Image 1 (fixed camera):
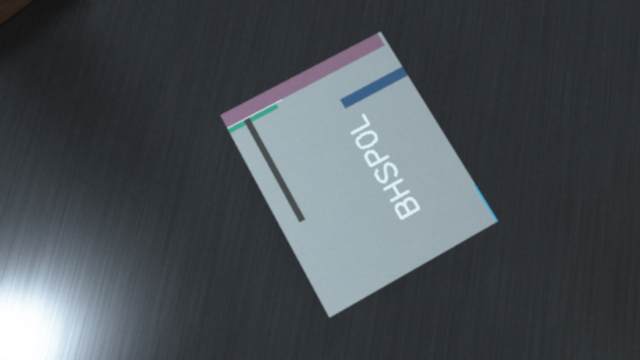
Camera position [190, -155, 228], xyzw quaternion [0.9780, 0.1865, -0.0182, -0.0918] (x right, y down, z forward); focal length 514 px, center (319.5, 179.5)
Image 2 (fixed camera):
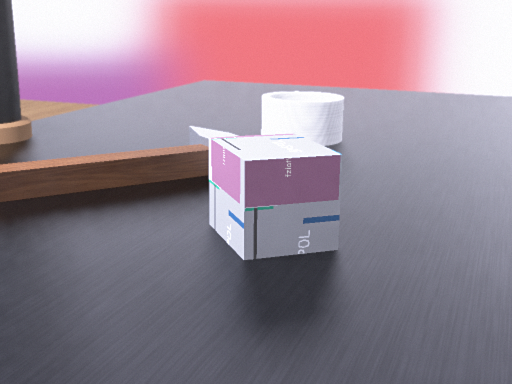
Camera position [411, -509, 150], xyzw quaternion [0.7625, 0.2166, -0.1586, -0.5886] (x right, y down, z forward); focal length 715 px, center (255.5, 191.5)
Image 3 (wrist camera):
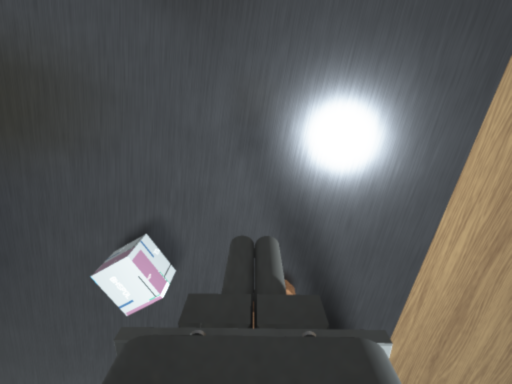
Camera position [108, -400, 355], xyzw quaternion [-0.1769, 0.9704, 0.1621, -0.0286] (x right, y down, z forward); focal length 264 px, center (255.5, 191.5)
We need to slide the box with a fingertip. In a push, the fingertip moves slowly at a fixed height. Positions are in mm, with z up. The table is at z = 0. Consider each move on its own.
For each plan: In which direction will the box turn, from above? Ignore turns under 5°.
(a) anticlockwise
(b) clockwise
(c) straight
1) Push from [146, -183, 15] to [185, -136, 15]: a
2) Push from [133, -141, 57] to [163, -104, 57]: b
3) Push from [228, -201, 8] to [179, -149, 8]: b
